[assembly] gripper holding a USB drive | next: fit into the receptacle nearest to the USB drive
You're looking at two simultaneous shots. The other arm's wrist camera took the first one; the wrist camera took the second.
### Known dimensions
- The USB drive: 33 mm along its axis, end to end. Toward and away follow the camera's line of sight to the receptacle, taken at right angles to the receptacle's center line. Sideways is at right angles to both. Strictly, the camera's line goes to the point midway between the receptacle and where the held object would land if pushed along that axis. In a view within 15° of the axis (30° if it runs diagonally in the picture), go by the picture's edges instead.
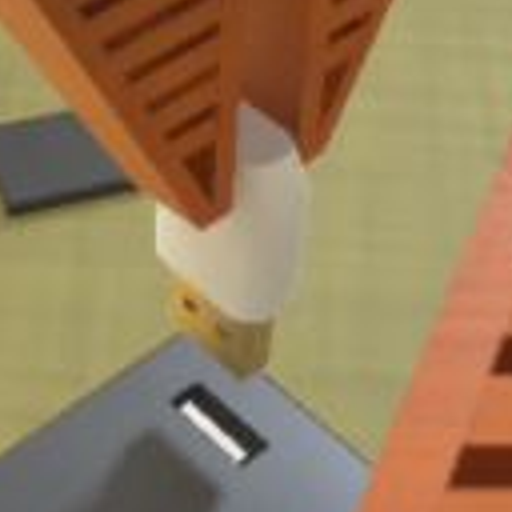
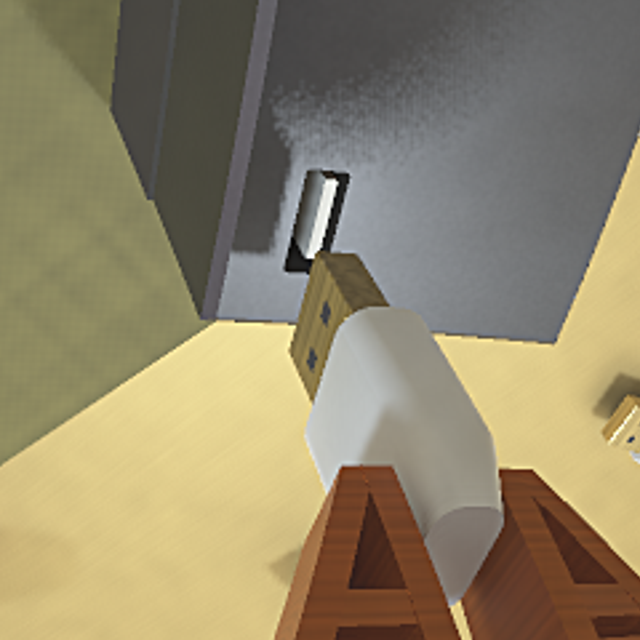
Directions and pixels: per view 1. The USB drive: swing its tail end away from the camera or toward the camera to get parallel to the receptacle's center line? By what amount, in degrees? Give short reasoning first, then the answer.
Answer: Tip at [217, 341]
30 mm back along its center line: [235, 150]
If it were straight, that would be at [235, 150]
The difference has a component of 0.0 px toward the camera
At about 6.92 px/mm, that's 0.0 / 6.92 = 0.0 mm
Its tail end leans asin(0.0 / 30) = 0° that way
Final answer: 0 degrees

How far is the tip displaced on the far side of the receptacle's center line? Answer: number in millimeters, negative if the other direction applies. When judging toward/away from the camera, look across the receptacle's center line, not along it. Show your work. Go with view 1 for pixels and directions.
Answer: View 1: tip at [217, 341], receptacle at [219, 423]
View 2: tip at [322, 303], receptacle at [316, 223]
Let g be the gap along the axis, d the offset away from view 1's camera, and s the offset to the right in view 1
s ≈ -1.1 mm
In view 1 it looks 9.0 mm out along the axis: 0.6 g + 0.8 d = 9.0
In view 2 it looks -3.7 mm across the axis (right is positive): -1.0 d = -3.7
Solving: g = 10.1 mm, d = 3.7 mm
Final answer: 3.7

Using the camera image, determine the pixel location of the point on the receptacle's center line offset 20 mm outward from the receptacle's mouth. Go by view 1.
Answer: [230, 311]

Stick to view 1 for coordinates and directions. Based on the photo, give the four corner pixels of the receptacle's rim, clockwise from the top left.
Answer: [167, 401], [197, 379], [272, 445], [241, 468]

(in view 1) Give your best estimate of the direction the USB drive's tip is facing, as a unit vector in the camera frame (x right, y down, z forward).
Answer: [0.02, 0.71, 0.70]

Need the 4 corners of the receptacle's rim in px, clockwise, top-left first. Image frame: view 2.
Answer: [307, 168], [351, 173], [324, 275], [282, 272]

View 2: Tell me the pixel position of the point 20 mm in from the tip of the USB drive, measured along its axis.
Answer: [392, 442]

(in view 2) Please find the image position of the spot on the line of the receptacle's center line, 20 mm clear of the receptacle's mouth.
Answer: [384, 337]

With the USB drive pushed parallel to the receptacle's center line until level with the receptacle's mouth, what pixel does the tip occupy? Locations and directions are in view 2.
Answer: [292, 249]

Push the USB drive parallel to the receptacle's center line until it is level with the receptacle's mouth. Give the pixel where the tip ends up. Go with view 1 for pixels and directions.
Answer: [212, 396]
